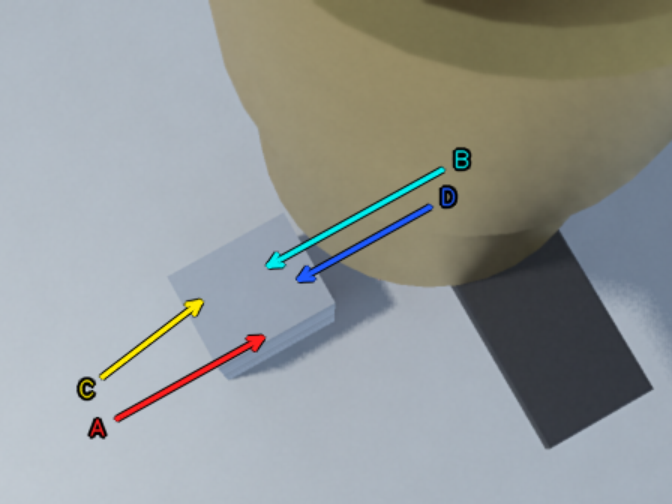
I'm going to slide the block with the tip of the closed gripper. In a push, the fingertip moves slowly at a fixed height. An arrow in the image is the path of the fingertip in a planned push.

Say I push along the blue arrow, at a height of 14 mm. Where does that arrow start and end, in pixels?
From (429, 207) to (299, 279)

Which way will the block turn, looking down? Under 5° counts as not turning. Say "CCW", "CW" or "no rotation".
no rotation
